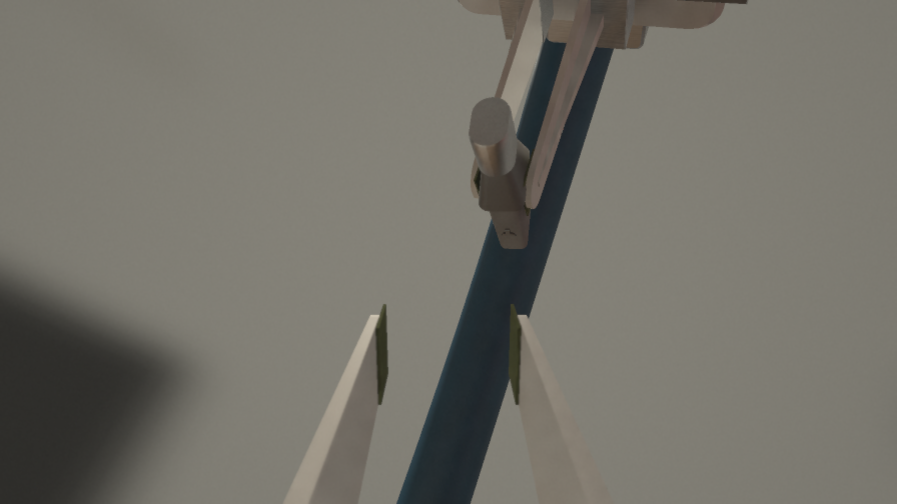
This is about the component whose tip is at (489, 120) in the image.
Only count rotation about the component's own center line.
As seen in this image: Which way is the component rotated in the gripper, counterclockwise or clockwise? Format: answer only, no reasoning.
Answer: counterclockwise

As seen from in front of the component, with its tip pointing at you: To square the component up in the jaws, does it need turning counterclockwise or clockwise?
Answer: clockwise

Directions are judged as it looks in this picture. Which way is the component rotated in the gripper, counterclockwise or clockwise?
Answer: counterclockwise

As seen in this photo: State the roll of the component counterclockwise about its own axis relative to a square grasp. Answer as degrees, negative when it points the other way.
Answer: 11
